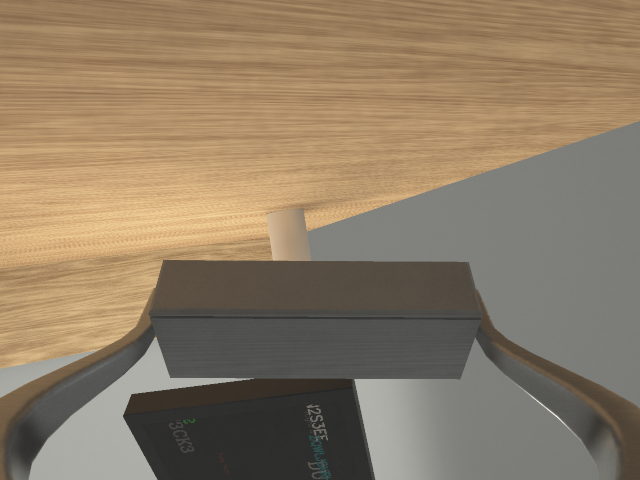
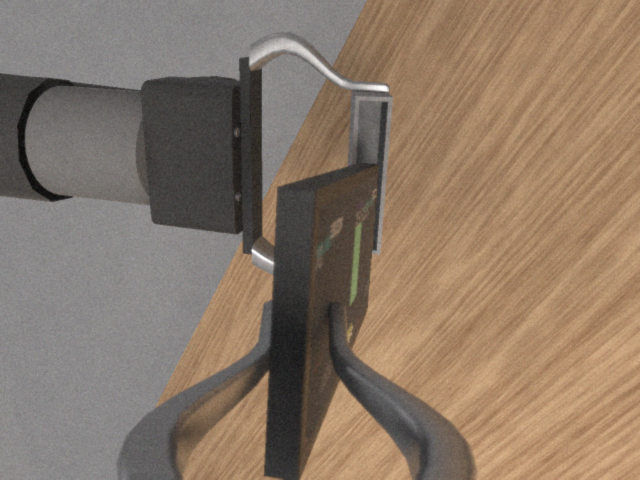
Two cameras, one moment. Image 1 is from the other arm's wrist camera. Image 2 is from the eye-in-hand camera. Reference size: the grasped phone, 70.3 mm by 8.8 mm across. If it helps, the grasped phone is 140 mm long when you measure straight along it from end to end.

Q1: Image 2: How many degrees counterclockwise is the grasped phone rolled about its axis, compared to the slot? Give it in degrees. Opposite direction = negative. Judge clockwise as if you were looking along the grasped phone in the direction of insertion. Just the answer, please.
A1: -1

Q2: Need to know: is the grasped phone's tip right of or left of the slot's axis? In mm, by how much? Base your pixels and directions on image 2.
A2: Left, 9.4 mm

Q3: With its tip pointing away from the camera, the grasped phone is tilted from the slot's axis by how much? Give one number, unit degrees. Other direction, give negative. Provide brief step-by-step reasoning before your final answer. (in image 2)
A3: Tip at [364, 238]
50 mm back along its center line: [348, 260]
If it were straight, that would be at [374, 285]
The difference has a component of 28.9 px toward the camera
At about 2.34 px/mm, that's 28.9 / 2.34 = 12.4 mm
Its rear end leans asin(12.4 / 50) = 14° that way, so its tip points away from the camera
=> +14

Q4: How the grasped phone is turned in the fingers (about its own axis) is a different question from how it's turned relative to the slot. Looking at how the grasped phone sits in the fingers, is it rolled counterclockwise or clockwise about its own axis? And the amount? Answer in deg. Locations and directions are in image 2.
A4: Clockwise, 1°

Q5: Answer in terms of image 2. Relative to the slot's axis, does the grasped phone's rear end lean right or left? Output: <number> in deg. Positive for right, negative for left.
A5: -8

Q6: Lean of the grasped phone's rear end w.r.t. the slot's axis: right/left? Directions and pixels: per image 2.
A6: Left

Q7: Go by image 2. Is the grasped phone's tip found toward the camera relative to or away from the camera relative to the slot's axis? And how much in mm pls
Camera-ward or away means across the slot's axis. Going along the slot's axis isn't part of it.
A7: Away, 21.9 mm

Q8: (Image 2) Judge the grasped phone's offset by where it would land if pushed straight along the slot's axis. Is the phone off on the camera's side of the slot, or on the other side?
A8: the other side

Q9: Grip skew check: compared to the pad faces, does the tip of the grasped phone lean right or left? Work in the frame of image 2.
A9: Right
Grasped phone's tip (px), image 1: [236, 390]
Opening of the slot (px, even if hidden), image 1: [315, 351]
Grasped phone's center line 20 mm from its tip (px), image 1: [253, 433]
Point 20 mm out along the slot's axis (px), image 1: [315, 388]
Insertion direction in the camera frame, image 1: [0.01, -0.71, -0.70]
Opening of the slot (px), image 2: [368, 179]
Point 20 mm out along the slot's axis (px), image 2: [372, 191]
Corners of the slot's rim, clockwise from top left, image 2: [359, 100], [388, 101], [376, 250], [350, 250]
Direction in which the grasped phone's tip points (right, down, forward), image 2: [0.20, -0.17, 0.96]
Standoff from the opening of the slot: 17.7 mm
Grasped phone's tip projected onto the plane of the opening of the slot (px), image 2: [361, 225]
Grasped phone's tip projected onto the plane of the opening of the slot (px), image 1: [230, 357]
